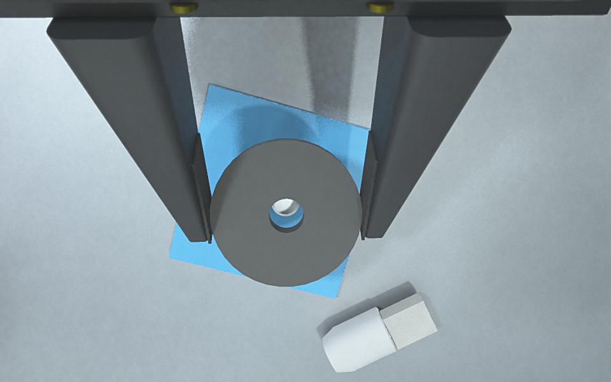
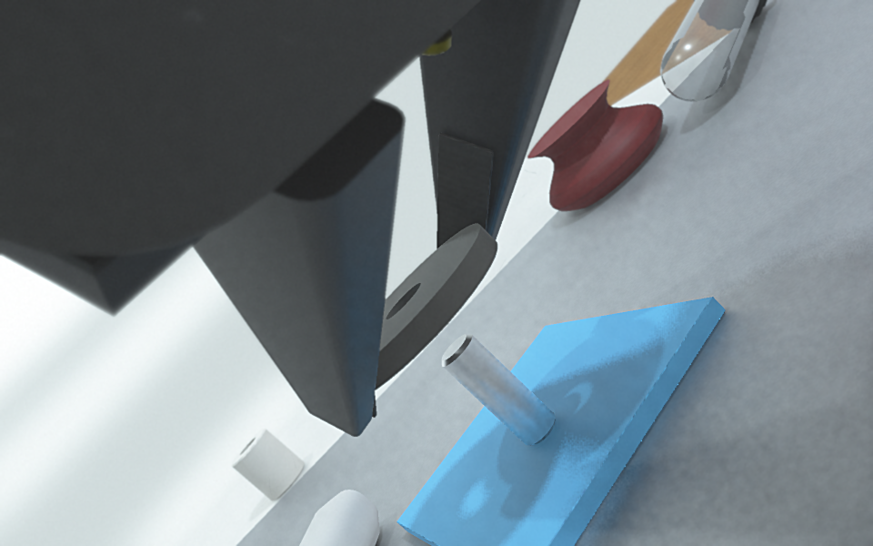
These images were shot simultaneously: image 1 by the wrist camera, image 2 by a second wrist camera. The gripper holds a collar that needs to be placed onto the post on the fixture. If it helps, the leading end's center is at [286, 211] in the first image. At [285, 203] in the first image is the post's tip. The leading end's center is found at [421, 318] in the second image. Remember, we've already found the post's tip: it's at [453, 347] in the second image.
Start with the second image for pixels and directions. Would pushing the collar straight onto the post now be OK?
Yes. It's lined up and straight, so push it straight on.

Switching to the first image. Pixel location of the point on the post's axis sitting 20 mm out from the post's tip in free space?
[285, 220]

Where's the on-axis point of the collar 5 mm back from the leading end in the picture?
[286, 215]

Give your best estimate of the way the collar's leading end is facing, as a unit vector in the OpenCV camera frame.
[-0.05, -0.23, 0.97]

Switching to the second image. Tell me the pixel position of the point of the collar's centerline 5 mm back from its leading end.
[404, 302]

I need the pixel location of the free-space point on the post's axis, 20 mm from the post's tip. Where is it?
[386, 283]

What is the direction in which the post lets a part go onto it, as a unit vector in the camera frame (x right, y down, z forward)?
[0.71, 0.69, 0.16]

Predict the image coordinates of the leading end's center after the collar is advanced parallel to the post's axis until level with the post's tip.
[453, 348]

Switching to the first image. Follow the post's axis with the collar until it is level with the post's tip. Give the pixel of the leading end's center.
[286, 203]
